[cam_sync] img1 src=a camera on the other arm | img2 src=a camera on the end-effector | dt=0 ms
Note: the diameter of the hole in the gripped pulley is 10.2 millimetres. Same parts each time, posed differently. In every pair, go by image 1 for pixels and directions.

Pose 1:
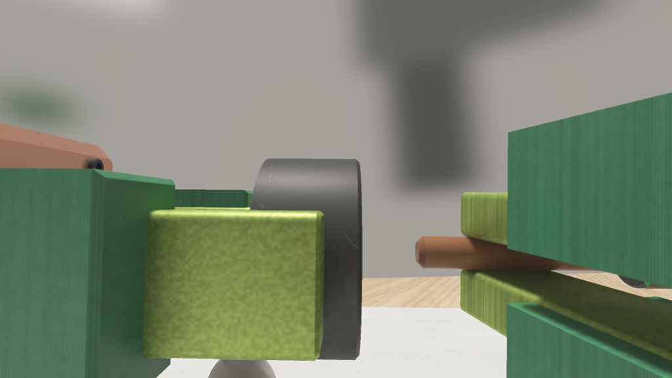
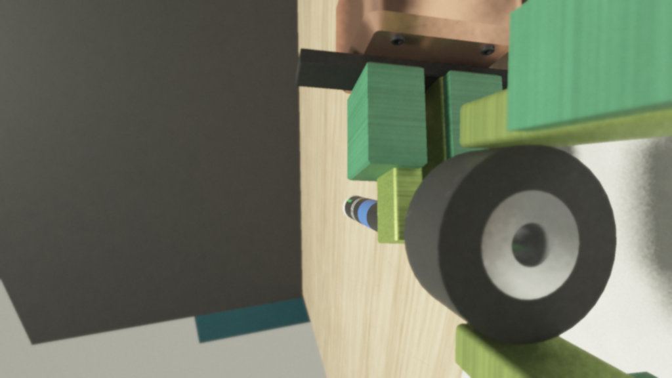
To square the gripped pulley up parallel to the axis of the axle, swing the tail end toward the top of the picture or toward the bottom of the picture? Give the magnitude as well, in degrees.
0°
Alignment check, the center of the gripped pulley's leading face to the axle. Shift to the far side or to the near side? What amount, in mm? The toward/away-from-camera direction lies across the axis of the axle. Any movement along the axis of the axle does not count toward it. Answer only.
5.8 mm to the far side

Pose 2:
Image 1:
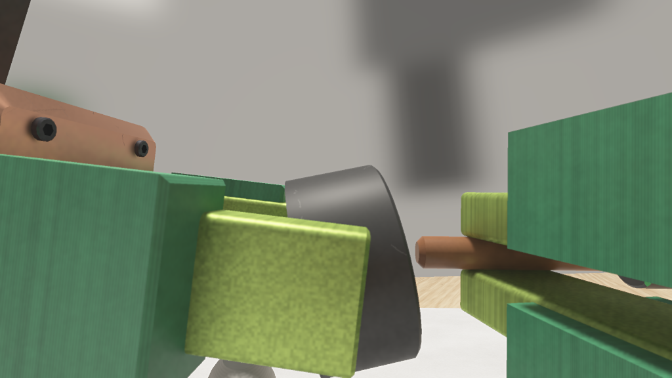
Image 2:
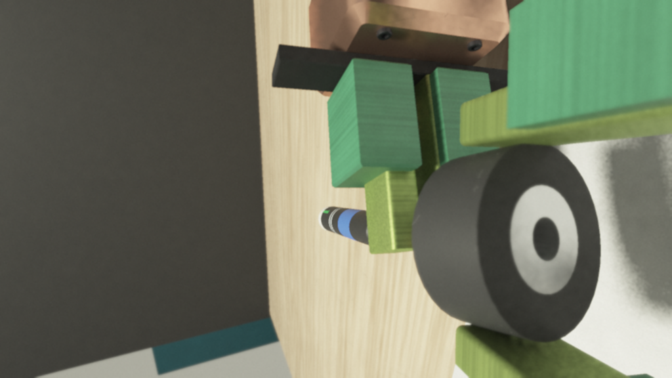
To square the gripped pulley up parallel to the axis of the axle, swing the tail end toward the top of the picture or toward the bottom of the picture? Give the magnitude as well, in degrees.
12° up
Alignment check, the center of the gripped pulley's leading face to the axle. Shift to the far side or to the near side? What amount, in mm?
3.9 mm to the far side

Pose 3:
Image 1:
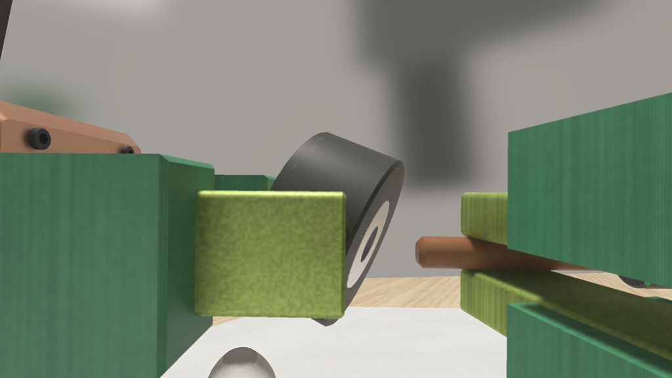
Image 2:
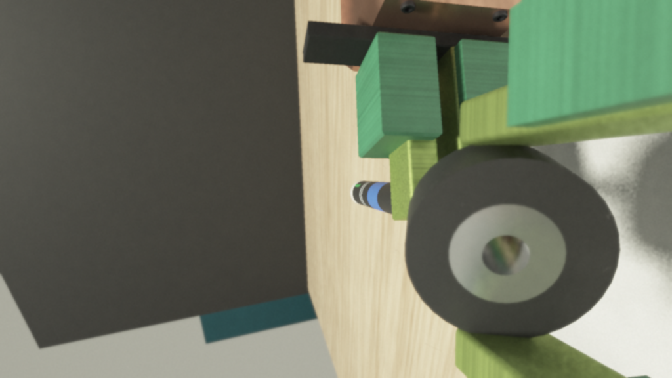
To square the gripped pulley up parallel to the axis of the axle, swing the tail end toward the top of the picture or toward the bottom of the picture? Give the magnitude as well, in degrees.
24° down
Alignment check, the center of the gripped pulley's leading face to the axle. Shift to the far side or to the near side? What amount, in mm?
1.0 mm to the near side

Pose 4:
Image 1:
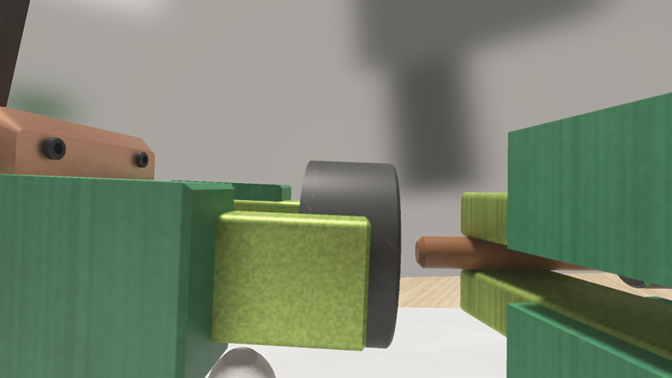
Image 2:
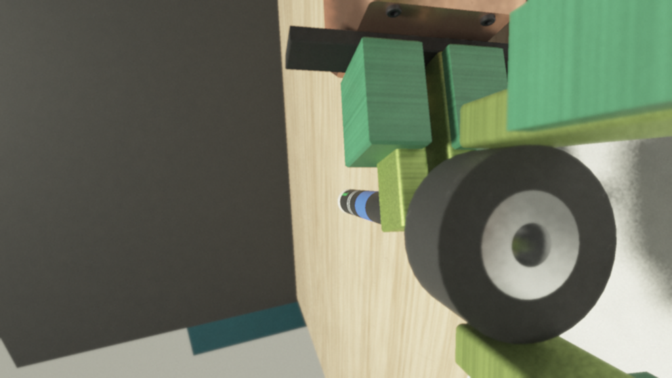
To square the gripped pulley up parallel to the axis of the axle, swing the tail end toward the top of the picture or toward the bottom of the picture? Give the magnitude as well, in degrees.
2° down
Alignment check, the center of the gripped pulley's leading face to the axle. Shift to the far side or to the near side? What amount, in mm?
1.4 mm to the near side
